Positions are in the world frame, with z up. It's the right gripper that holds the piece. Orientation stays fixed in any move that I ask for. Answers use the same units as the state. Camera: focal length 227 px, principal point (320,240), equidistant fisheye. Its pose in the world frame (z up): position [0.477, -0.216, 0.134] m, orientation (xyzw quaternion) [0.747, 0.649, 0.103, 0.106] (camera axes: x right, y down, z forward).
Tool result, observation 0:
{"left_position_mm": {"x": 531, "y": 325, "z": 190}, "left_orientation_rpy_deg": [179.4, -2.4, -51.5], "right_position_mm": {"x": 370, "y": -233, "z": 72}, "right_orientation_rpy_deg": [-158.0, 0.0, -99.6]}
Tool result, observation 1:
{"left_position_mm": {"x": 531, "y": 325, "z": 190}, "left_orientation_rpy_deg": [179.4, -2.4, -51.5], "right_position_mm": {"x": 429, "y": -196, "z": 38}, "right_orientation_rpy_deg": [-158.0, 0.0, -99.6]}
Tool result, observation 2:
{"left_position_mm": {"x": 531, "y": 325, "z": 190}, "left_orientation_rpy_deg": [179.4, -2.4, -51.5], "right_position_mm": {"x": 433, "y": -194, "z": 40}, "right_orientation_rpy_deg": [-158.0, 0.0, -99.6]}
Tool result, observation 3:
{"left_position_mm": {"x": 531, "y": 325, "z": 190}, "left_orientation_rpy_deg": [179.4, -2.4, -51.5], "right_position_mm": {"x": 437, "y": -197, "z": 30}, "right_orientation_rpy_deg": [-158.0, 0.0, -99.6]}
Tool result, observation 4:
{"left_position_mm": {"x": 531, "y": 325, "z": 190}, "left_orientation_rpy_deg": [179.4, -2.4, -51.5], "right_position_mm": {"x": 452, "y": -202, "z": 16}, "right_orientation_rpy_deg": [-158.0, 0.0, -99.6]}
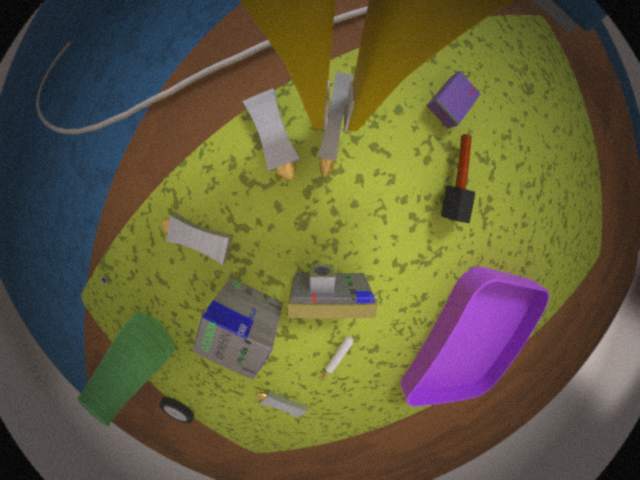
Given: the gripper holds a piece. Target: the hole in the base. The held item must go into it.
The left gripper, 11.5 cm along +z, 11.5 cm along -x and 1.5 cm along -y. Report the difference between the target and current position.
{"x": -115, "y": -15, "z": 115}
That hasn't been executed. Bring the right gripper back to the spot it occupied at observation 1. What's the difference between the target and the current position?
{"x": -23, "y": 6, "z": 22}
